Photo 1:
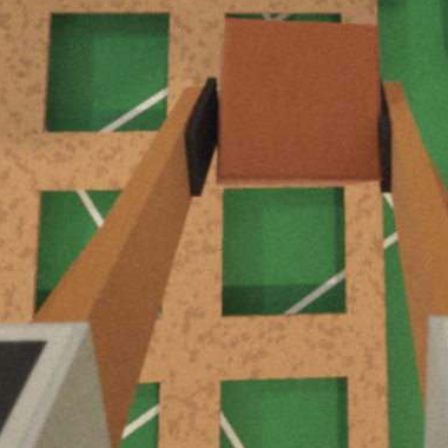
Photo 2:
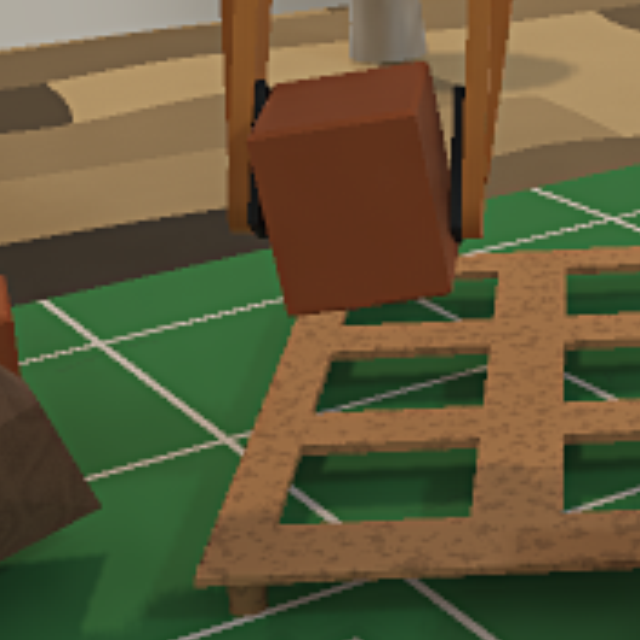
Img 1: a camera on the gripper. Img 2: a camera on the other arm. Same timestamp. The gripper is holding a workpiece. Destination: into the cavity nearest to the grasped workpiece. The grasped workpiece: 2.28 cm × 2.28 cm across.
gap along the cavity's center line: 26 mm
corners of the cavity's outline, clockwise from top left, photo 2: (299, 445), (479, 437), (470, 516), (273, 525)
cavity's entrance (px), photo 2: (381, 479)
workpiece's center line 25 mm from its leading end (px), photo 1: (301, 100)
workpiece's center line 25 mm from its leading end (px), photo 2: (343, 111)
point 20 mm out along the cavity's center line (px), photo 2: (369, 346)
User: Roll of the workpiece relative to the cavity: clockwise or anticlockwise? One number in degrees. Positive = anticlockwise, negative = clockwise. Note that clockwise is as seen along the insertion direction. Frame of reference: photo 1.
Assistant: -1
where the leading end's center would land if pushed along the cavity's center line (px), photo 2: (392, 444)
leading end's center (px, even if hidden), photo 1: (281, 121)
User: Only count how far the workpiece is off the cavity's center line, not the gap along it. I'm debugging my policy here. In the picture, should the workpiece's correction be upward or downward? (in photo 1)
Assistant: Upward
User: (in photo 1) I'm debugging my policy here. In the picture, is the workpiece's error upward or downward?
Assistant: Downward
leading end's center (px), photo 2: (378, 275)
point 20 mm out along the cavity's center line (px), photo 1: (284, 58)
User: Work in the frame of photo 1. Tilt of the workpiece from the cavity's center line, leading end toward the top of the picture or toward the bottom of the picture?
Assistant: down
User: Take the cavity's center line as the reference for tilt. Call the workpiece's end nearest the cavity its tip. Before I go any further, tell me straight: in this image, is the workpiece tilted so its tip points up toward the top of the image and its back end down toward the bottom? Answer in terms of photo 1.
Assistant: No
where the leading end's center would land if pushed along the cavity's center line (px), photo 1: (281, 125)
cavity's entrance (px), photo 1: (283, 70)
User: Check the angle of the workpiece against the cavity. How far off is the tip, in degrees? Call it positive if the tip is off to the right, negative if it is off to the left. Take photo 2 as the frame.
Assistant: +7°
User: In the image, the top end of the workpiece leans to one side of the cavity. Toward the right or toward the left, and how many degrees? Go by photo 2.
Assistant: Toward the left, 7°
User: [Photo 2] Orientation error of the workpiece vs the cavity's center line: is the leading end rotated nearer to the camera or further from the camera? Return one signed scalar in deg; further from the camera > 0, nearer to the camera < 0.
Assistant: +4
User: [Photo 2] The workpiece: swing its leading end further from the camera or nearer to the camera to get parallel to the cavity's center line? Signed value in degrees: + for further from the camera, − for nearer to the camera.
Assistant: -4
